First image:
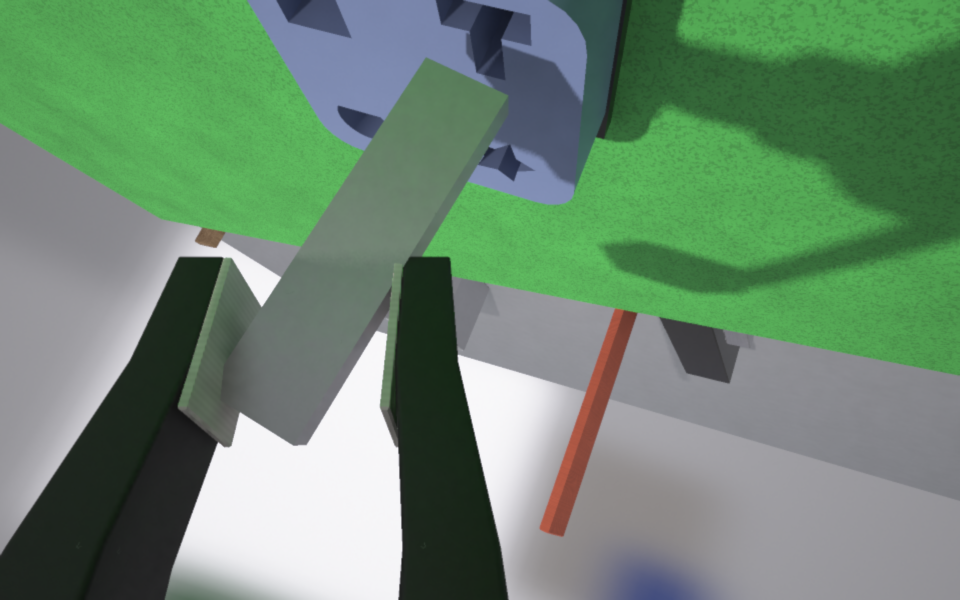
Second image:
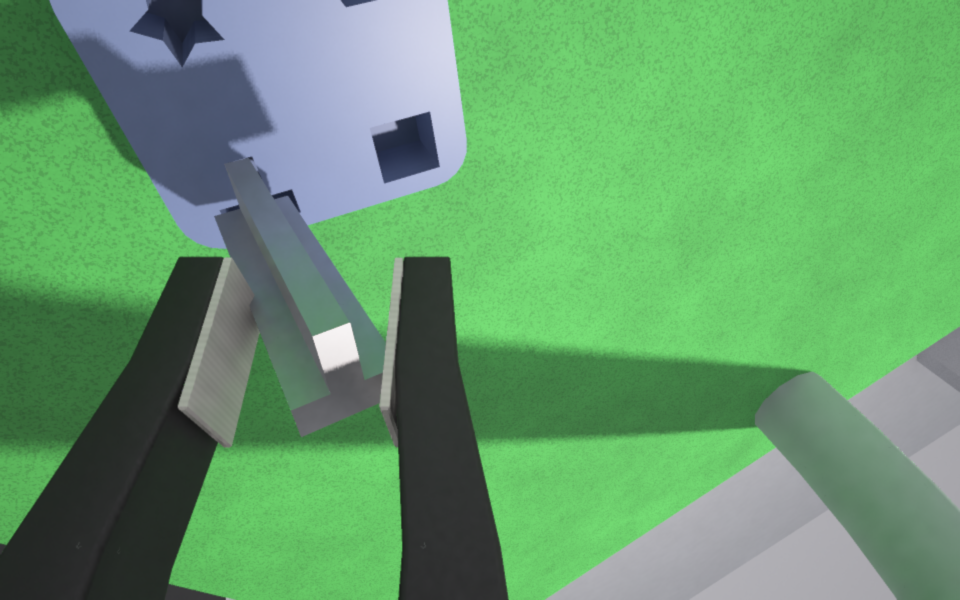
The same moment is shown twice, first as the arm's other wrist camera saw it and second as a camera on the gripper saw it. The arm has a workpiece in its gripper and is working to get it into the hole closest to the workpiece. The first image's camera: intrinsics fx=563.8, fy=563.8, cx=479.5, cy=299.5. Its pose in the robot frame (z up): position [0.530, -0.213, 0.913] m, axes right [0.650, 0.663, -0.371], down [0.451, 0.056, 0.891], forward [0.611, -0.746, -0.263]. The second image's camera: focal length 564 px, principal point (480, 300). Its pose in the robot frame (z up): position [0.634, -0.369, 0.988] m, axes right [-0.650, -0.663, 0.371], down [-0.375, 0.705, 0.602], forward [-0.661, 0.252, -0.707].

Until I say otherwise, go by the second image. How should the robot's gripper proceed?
Swing the workpiece's rear end 7 degrees to the left and 5 degrees away from the viewer, pivoting on its tip. Twist it 5 degrees anticlockwise, as seen from its rear end. Shift the workpiece 1.4 mm to the right and 5.4 mm away from the viewer. Then guide it straight in.

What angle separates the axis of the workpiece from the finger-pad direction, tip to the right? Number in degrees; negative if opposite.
-30

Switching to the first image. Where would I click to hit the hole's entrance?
(486, 43)

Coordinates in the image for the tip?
(470, 103)

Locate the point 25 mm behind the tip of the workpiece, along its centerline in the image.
(412, 195)

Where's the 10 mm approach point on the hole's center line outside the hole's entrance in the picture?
(469, 79)

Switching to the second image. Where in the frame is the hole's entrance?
(253, 192)

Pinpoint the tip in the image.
(248, 195)

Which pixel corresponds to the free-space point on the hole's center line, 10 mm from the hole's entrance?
(256, 209)

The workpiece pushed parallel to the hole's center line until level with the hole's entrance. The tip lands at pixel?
(244, 175)

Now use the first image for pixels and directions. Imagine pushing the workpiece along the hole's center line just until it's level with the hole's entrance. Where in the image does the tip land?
(489, 62)

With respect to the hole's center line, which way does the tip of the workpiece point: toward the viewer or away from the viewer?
Toward

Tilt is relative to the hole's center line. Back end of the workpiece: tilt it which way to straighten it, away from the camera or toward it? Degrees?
Toward the camera, 6°
